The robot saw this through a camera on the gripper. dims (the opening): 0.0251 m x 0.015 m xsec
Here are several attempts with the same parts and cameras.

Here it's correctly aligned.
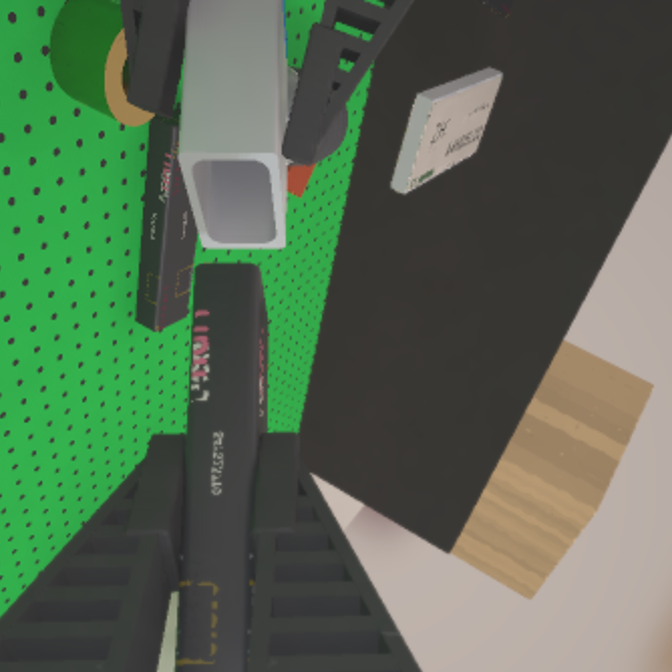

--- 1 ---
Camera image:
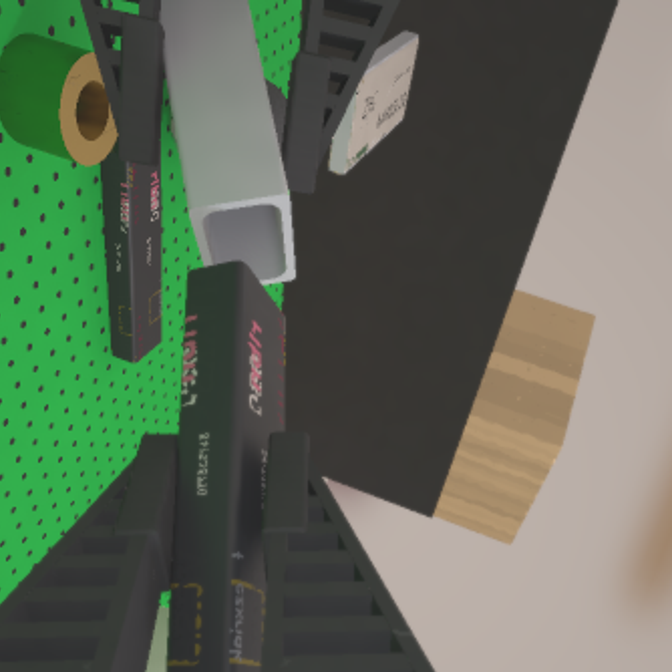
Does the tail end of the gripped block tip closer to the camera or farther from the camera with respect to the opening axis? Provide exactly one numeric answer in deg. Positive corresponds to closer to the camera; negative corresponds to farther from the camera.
+2
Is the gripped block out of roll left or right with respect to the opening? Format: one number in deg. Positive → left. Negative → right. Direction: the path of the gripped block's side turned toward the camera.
+18
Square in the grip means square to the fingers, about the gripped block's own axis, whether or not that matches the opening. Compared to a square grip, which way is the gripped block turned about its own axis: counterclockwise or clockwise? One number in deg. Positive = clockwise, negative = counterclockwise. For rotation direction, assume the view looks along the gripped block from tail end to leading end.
-18
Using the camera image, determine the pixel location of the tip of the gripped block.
(238, 295)
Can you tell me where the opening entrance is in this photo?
(247, 247)
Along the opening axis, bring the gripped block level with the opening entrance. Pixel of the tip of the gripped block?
(230, 249)

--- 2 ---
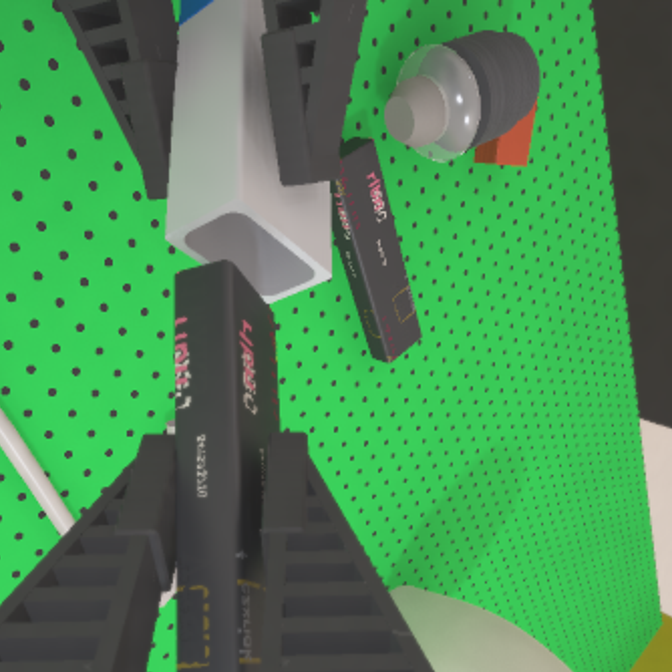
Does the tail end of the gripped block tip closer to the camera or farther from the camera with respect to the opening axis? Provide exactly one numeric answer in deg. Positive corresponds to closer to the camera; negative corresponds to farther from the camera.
0
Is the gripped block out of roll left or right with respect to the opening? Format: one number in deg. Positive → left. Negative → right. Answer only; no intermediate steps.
-17
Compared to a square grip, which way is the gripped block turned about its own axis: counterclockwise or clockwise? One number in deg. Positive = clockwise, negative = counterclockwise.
-18
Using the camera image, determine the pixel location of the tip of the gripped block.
(227, 294)
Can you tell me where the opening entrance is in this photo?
(252, 258)
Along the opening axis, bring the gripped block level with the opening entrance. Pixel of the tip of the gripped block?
(227, 269)

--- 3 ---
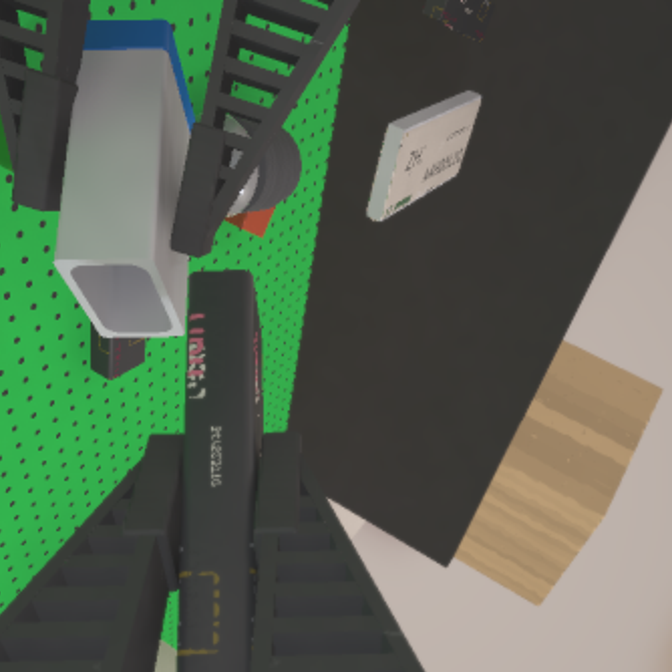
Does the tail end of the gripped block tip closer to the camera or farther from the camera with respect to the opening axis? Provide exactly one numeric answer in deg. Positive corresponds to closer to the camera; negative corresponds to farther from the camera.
+6
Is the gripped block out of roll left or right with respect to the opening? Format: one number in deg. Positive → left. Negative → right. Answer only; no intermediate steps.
-1
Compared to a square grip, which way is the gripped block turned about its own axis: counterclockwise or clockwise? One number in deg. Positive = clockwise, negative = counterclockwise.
0
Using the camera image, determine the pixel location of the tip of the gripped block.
(227, 305)
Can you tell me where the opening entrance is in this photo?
(124, 301)
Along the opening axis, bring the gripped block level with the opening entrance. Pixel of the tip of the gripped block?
(227, 293)

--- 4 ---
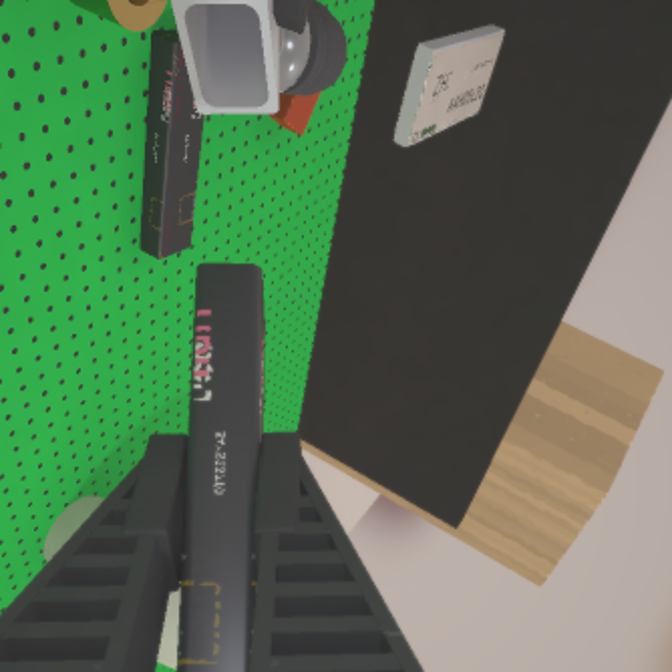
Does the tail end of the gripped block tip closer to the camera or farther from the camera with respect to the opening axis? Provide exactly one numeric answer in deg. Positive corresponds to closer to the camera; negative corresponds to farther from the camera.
0
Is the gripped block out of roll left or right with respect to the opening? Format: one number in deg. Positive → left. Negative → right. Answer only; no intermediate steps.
-4
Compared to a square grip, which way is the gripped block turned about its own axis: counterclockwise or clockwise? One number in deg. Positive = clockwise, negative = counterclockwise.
+3
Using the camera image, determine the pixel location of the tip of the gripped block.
(233, 295)
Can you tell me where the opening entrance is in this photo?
(229, 59)
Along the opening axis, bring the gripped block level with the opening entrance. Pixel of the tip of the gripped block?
(239, 78)
